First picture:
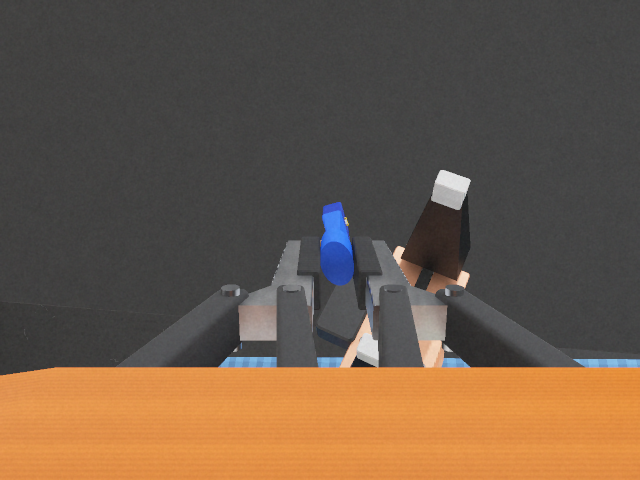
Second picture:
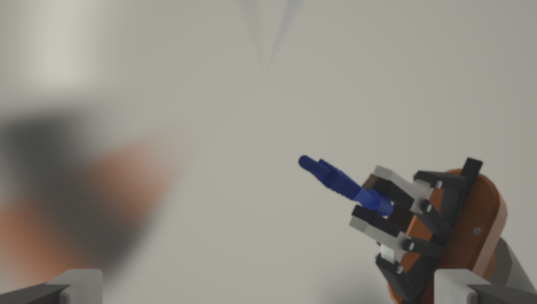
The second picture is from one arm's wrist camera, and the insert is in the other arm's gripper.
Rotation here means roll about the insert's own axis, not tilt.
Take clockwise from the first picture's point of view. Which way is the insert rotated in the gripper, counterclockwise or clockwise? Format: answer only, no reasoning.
Counterclockwise
